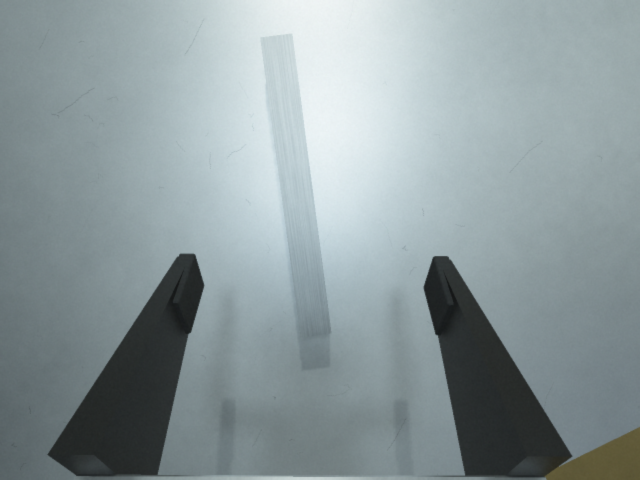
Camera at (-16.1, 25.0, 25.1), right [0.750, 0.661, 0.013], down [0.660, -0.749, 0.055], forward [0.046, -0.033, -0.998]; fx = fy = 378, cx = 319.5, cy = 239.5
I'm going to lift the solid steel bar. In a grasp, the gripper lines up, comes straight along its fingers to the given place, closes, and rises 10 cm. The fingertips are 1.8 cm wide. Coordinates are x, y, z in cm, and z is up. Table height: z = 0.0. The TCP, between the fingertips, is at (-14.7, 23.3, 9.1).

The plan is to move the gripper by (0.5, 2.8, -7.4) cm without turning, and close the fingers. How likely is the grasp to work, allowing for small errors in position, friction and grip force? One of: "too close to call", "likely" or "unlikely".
too close to call
